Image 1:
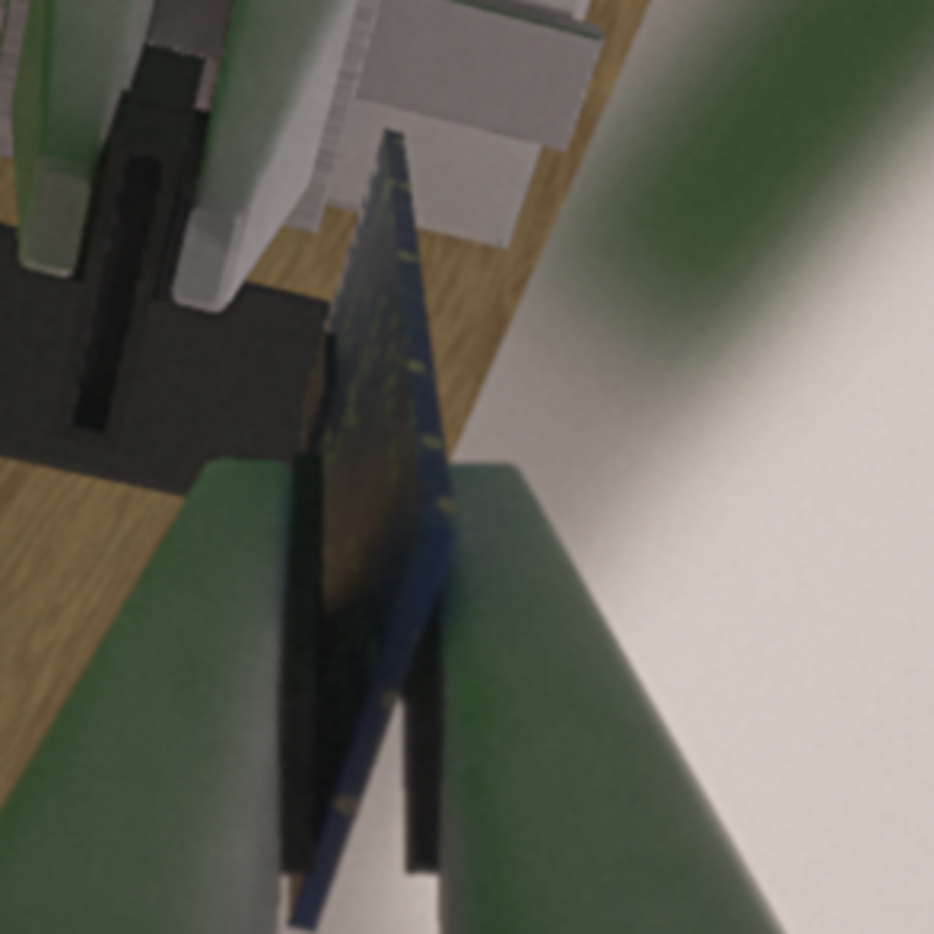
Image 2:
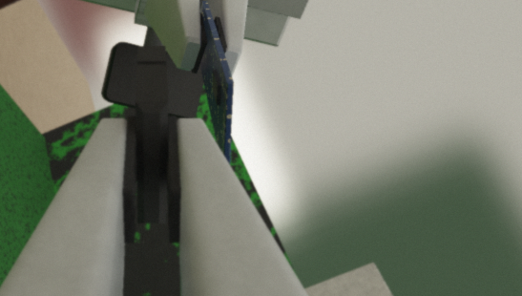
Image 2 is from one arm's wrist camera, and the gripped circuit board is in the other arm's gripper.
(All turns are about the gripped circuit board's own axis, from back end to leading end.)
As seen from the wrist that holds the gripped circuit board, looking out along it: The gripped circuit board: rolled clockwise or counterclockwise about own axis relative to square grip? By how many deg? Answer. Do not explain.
16° clockwise
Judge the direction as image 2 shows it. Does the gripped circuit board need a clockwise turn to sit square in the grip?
yes
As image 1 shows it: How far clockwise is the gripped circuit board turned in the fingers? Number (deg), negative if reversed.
16
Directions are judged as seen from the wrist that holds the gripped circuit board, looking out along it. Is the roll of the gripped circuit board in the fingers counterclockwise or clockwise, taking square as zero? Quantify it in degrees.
16° clockwise
